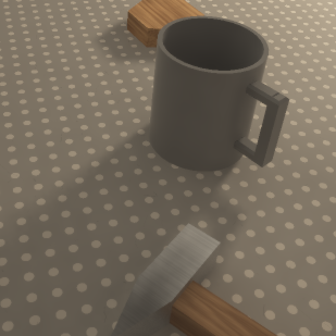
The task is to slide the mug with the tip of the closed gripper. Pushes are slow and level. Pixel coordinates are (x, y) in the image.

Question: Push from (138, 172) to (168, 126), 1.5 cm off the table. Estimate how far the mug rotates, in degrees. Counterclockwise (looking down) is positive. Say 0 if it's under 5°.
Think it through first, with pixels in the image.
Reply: In the image, it goes mostly up.
The center of mass is at (209, 103). Projected to the push's height, it's at (205, 126).
The push's line passes left of the center of mass.
Pushing up, left of the center of mass, turns it clockwise.
Answer: -17
